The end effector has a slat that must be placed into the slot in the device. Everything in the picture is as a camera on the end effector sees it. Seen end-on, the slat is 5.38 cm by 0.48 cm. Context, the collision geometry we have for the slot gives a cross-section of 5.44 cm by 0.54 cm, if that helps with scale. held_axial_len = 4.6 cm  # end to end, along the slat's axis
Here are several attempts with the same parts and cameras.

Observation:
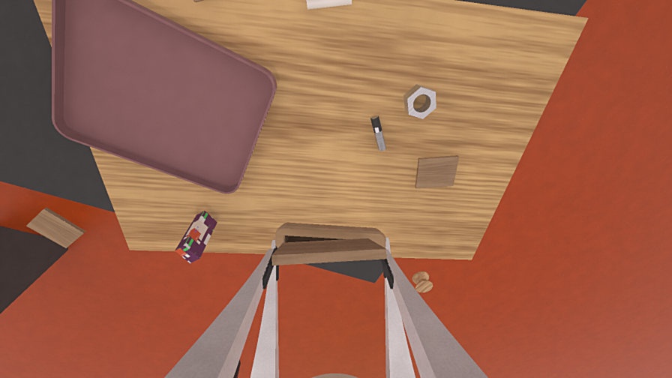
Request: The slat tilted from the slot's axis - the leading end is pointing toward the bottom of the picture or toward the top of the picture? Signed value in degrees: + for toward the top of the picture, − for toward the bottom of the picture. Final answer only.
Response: -4
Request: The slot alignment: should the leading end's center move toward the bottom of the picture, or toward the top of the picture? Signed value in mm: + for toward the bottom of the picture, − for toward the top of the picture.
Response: 0
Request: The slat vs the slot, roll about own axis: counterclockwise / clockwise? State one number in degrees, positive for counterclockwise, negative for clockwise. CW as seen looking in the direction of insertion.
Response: 6
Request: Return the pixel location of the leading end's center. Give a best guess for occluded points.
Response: [326, 244]

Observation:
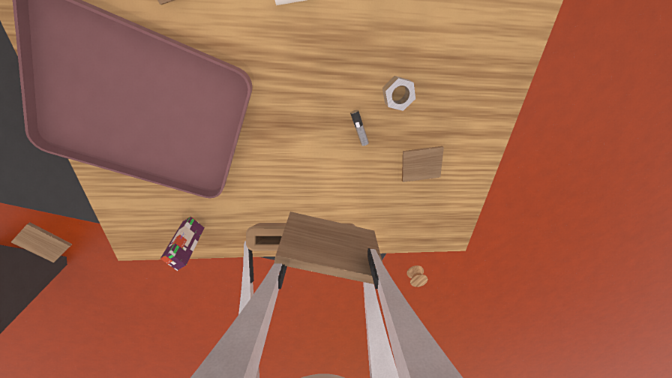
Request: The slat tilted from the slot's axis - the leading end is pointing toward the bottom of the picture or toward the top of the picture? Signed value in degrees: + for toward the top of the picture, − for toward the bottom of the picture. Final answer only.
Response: 22
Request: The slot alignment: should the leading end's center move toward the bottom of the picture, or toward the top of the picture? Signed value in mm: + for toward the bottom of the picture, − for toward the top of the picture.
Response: 11
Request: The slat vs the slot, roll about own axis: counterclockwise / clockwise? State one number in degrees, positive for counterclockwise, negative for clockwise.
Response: -14
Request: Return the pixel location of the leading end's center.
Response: [332, 224]

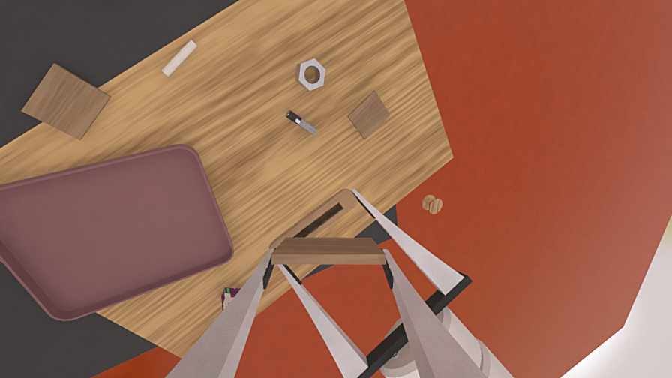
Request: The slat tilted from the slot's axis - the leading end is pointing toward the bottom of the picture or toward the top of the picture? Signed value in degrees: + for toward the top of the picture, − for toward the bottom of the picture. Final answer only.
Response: 2
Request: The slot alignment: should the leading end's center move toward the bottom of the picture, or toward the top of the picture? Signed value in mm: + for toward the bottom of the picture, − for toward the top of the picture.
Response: -6
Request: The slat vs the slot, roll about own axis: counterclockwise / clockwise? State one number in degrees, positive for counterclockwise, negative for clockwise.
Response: -37
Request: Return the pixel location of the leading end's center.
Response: [328, 241]

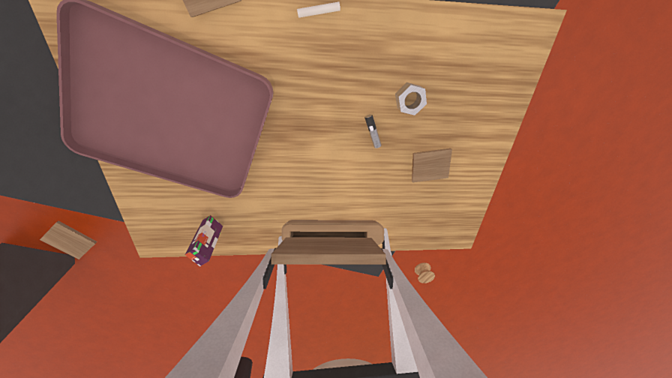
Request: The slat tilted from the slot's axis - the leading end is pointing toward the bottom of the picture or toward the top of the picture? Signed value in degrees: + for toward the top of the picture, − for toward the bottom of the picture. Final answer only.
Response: 0
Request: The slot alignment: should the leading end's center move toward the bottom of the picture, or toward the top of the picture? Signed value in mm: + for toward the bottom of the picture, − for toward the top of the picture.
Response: 0
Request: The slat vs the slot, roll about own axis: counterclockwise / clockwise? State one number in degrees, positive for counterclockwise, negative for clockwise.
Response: 0
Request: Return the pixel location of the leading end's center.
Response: [328, 241]

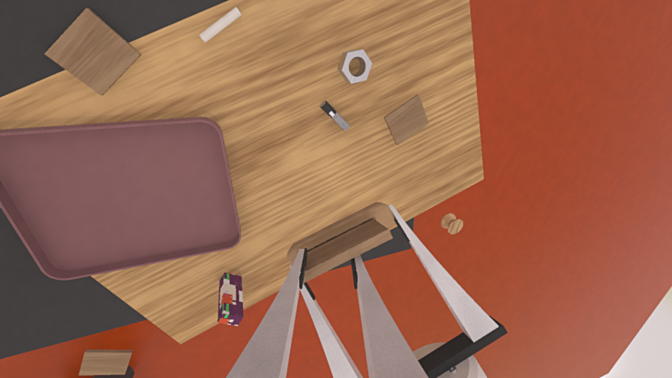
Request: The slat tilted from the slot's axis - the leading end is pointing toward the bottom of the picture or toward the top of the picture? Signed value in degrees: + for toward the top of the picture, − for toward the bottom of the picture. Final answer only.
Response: 0
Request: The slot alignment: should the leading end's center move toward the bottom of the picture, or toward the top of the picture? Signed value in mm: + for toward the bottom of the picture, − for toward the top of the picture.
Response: 0
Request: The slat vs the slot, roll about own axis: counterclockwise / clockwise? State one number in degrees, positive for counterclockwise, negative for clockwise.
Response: 0
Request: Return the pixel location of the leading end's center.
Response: [337, 241]

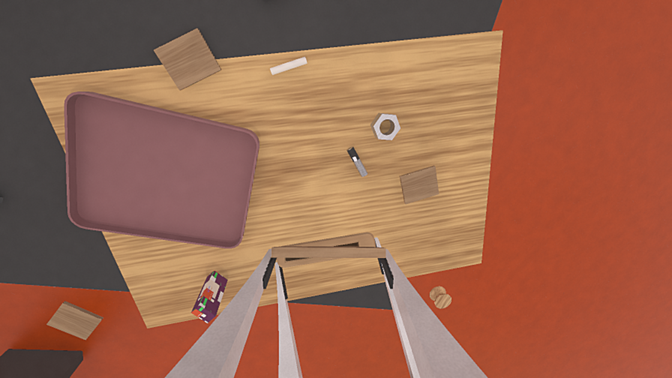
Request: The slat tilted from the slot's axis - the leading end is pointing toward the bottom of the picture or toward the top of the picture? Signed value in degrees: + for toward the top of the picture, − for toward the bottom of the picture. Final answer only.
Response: 0
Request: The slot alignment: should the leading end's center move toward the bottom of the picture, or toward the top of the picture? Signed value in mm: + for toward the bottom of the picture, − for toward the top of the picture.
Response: 2
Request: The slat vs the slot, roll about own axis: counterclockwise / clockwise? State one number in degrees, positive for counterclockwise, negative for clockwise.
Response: -9
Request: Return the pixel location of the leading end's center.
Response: [328, 250]

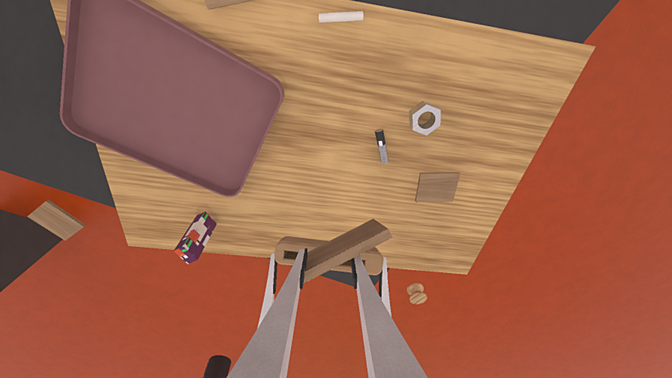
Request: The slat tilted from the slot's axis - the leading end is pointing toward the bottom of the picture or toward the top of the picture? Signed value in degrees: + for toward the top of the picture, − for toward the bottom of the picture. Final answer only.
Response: 0
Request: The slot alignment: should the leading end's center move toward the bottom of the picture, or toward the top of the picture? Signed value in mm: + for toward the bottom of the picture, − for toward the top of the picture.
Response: 14
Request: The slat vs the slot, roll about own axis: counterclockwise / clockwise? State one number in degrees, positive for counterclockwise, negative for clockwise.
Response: 34
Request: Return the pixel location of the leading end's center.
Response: [337, 241]

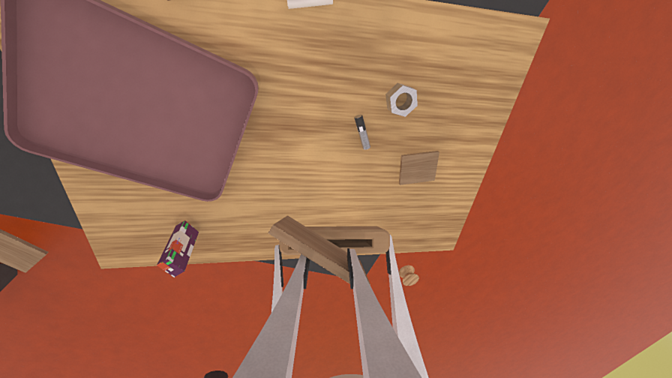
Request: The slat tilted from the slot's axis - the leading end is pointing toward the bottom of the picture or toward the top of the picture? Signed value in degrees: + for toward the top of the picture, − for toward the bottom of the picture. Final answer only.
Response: 0
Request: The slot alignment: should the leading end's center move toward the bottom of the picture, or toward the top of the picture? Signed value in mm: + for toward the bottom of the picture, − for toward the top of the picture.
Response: 3
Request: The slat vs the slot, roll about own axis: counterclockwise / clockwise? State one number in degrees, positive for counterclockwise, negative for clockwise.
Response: -32
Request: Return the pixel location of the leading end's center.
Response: [322, 241]
